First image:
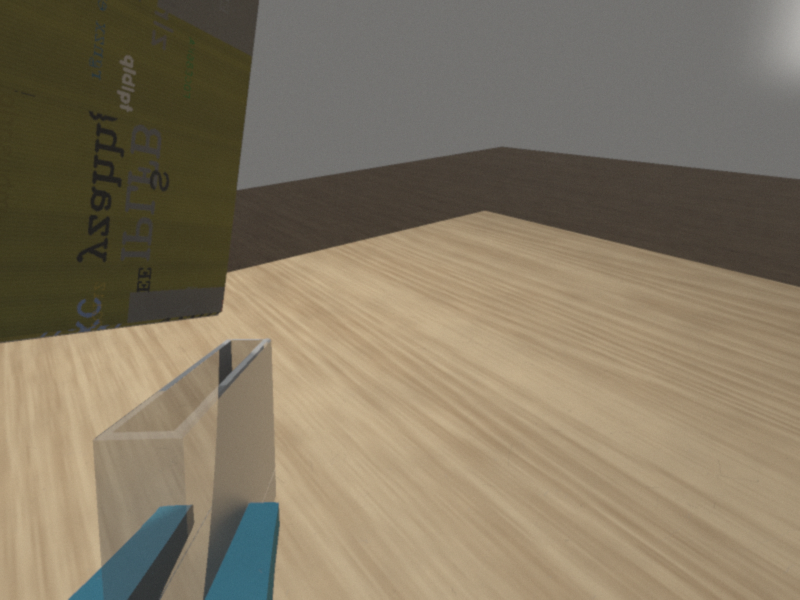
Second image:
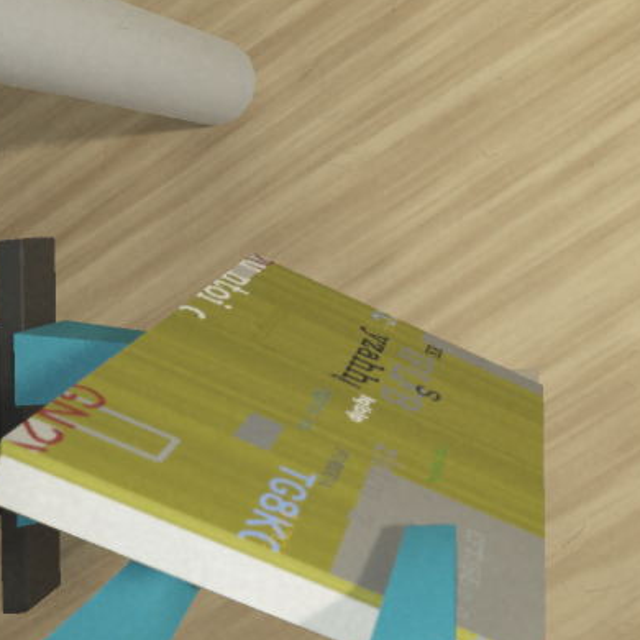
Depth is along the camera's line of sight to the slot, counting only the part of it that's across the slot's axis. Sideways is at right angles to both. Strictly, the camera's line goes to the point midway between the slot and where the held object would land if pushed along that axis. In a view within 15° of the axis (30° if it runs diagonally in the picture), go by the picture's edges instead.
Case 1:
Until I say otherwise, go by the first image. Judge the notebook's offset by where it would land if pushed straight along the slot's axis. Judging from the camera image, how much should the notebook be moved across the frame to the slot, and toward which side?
20.4 mm toward the right

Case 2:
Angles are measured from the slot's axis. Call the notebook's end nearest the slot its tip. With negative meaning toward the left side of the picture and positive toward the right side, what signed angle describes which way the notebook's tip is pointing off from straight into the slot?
-8°

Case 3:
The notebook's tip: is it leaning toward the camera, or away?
away

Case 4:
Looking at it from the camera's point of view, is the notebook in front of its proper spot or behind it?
behind

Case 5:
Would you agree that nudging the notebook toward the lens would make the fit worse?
No
